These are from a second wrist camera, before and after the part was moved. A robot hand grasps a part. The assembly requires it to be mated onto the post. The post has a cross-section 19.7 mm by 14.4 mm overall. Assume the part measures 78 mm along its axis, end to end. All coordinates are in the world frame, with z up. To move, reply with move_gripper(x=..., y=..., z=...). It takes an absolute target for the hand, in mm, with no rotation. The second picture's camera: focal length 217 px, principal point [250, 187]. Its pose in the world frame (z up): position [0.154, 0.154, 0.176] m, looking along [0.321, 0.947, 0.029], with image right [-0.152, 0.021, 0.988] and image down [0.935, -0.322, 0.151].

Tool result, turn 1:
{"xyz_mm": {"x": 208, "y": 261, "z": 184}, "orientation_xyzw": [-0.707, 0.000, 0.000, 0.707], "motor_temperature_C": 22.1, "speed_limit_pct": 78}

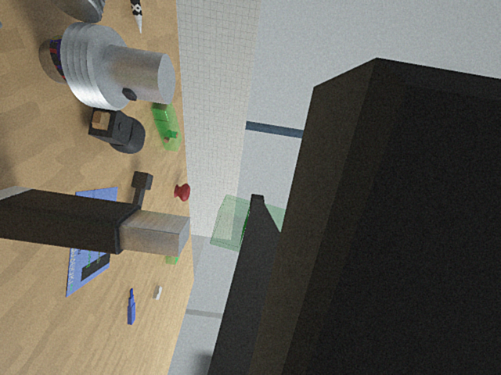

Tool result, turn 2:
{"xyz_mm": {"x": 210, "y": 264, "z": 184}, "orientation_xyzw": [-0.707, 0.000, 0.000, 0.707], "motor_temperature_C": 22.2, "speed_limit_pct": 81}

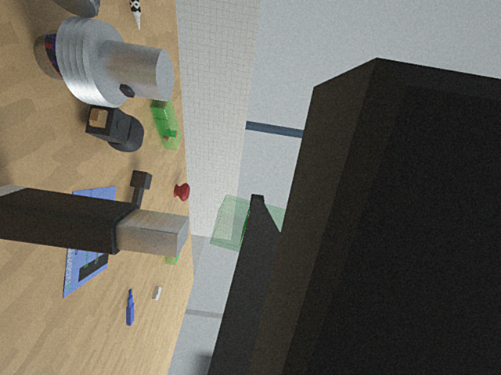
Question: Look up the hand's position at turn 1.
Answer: {"x": 208, "y": 261, "z": 184}

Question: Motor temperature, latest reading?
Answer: 22.2 C
